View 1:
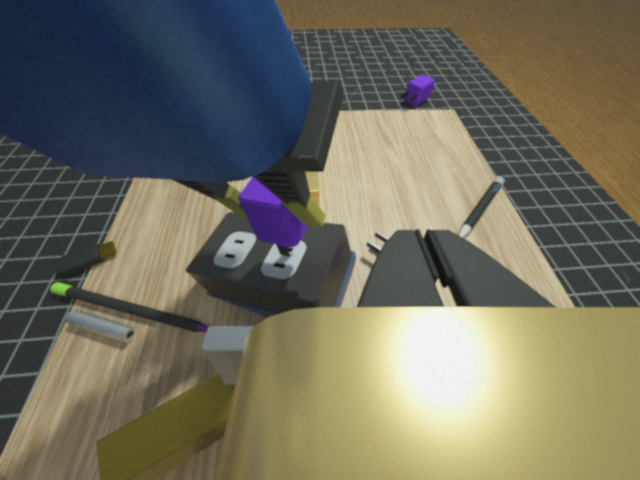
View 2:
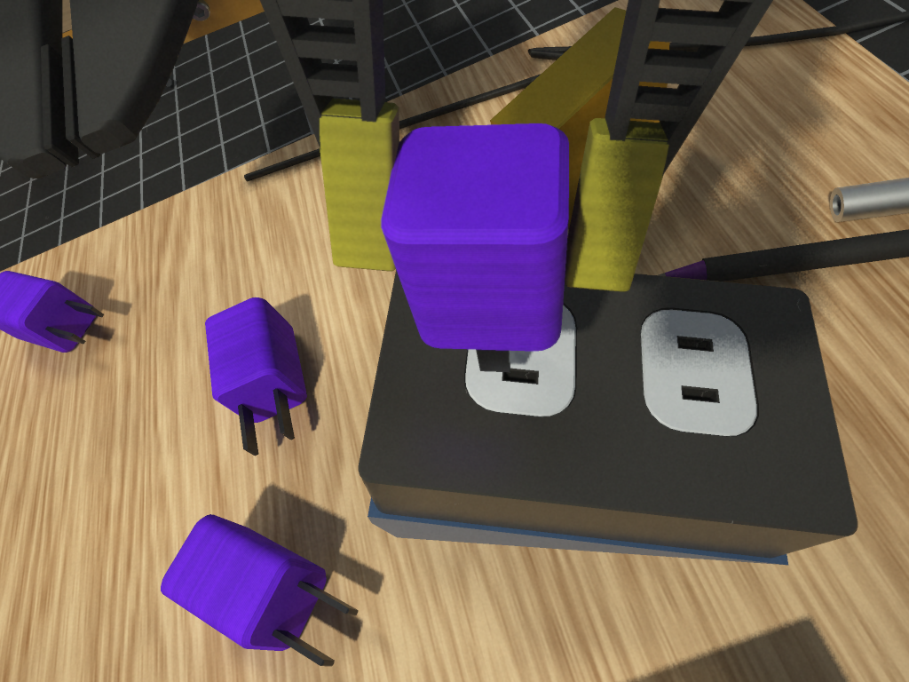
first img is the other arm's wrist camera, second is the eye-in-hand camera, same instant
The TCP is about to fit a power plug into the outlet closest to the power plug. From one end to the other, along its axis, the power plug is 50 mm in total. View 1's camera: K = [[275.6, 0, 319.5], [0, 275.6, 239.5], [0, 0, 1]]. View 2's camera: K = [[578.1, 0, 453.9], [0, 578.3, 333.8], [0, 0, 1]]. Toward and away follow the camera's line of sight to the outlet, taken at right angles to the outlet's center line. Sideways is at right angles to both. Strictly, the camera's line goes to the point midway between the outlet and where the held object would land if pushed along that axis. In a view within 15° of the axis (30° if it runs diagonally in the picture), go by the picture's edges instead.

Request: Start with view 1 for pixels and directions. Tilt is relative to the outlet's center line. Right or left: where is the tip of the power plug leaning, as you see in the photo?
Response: left

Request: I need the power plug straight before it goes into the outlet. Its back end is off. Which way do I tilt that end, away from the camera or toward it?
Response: Away from the camera.

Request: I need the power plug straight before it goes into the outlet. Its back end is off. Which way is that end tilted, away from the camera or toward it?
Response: Toward the camera.

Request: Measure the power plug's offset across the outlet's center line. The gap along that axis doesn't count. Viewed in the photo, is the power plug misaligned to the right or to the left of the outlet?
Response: Right
